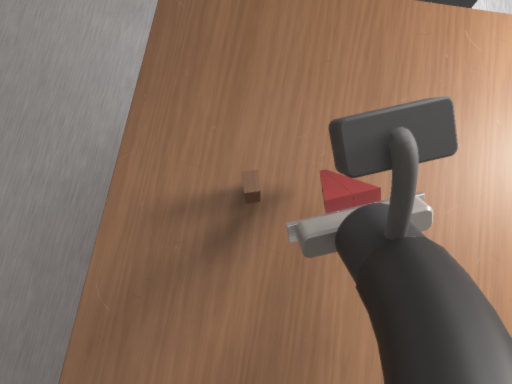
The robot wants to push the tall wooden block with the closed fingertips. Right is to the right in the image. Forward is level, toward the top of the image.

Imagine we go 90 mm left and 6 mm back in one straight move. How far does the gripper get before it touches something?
About 63 mm
